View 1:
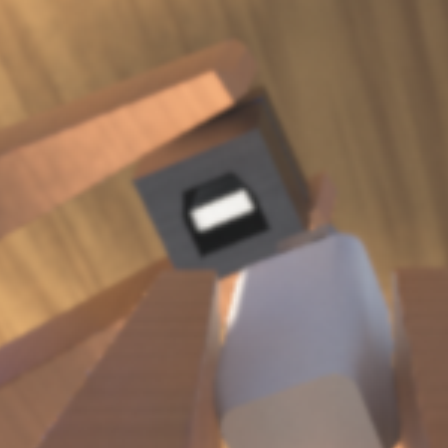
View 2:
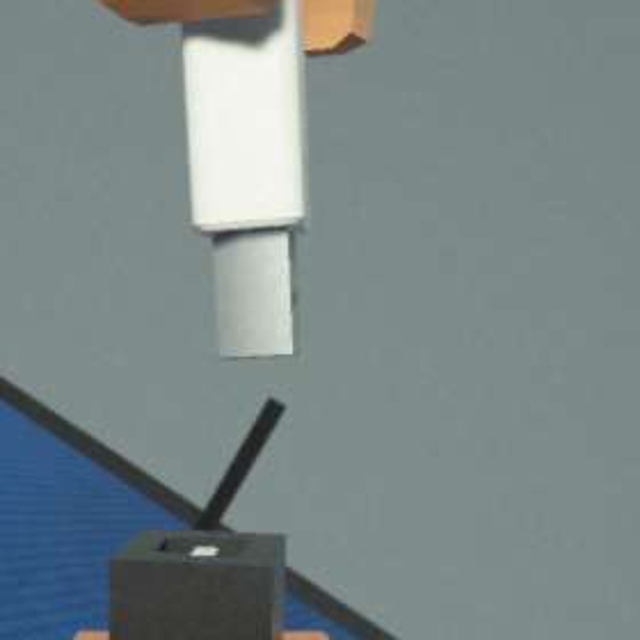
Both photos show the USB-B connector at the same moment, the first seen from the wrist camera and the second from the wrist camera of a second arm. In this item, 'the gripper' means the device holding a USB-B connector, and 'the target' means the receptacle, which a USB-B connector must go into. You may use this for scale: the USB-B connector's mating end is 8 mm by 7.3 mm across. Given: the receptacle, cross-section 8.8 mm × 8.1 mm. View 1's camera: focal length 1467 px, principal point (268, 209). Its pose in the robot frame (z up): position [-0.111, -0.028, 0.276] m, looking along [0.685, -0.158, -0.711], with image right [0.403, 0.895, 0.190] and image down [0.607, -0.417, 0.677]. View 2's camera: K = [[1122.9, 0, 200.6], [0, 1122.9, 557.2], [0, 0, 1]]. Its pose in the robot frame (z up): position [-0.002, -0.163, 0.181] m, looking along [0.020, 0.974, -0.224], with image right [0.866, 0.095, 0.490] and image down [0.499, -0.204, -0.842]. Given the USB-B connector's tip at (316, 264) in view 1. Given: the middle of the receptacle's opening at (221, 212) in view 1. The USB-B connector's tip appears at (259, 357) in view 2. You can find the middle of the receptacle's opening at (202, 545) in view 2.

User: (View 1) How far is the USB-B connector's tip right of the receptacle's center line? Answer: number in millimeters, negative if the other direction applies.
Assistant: 10.5
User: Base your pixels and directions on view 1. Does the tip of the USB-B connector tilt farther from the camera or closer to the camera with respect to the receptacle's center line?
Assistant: farther
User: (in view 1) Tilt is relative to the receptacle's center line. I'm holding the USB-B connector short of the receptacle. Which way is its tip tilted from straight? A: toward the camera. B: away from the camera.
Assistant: B
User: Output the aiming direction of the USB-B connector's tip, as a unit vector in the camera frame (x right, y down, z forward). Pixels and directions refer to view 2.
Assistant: [0.06, 0.98, 0.19]
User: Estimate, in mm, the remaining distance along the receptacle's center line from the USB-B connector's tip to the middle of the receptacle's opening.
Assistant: 17.4 mm
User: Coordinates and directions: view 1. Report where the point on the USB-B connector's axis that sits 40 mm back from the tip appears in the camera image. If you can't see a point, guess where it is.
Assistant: (305, 410)
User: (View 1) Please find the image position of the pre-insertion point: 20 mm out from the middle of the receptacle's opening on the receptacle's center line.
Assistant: (209, 274)
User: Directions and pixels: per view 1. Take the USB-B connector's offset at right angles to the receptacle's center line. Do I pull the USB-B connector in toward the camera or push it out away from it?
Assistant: Push it out away from the camera, 1.1 mm.
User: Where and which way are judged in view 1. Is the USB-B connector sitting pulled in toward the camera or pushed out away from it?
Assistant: Pulled in toward the camera, 1.1 mm.
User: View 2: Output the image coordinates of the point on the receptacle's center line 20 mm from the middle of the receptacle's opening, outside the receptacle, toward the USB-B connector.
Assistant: (206, 330)
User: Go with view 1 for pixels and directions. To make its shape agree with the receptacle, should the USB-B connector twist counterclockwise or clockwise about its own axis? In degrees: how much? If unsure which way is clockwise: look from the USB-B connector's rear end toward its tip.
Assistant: counterclockwise, 2°
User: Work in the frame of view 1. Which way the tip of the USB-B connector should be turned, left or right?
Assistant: It should be turned to the left.
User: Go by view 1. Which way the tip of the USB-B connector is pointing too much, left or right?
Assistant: It points too much to the right.
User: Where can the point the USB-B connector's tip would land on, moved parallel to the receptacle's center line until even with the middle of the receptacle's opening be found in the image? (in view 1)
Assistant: (315, 211)
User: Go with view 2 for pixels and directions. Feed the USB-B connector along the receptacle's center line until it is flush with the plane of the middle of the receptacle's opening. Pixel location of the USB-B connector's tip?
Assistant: (255, 529)
